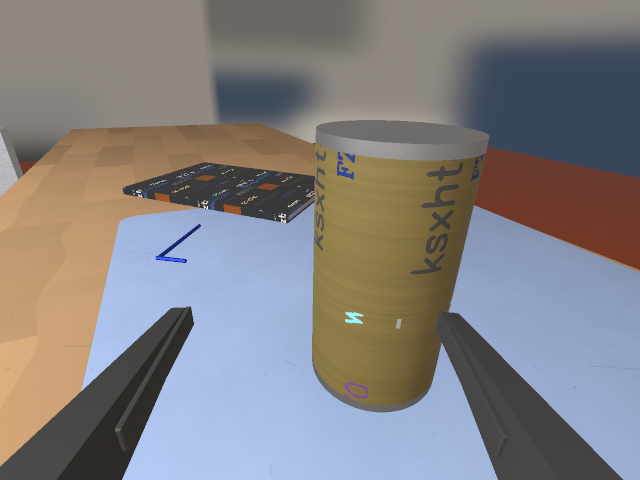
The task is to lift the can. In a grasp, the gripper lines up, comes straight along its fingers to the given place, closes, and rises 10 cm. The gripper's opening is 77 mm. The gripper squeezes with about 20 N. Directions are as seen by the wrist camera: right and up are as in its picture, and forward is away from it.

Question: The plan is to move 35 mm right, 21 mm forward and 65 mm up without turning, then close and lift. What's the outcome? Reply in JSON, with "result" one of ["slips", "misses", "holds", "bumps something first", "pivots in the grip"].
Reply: {"result": "holds"}

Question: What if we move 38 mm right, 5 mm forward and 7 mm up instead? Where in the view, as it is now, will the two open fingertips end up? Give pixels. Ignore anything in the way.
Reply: [315, 291] and [547, 295]

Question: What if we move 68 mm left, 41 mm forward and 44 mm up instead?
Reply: [74, 193] and [250, 197]
